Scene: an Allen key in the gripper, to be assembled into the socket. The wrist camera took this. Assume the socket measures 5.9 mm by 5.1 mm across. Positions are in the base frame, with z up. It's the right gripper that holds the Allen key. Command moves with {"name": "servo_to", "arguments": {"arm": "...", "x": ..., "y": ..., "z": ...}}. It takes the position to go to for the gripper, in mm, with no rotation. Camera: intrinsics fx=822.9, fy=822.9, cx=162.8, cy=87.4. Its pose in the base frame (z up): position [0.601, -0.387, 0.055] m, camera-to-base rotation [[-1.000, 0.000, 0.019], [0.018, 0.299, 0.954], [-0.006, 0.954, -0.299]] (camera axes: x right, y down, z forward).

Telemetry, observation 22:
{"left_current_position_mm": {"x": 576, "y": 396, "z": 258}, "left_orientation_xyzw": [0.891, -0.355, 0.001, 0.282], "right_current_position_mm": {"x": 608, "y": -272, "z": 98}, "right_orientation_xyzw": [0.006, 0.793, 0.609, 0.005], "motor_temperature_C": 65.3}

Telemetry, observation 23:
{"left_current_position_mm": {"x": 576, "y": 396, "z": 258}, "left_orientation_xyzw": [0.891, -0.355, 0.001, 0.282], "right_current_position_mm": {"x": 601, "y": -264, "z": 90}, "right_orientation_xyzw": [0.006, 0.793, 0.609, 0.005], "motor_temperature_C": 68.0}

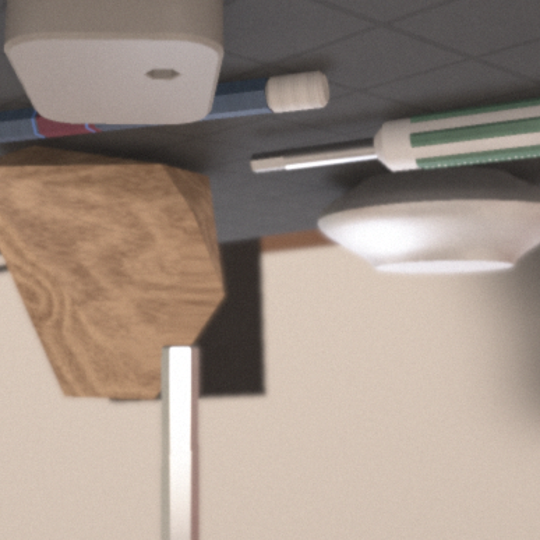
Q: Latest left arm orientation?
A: [0.891, -0.355, 0.001, 0.282]
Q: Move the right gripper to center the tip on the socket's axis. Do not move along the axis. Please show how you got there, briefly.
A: Now at {"x": 601, "y": -264, "z": 90}
Move by {"x": 3, "y": 11, "z": 0}
x: 601 + 3 = 604
y: -264 + 11 = -253
z: 90 + 0 = 90
Answer: {"name": "servo_to", "arguments": {"arm": "right", "x": 604, "y": -253, "z": 90}}
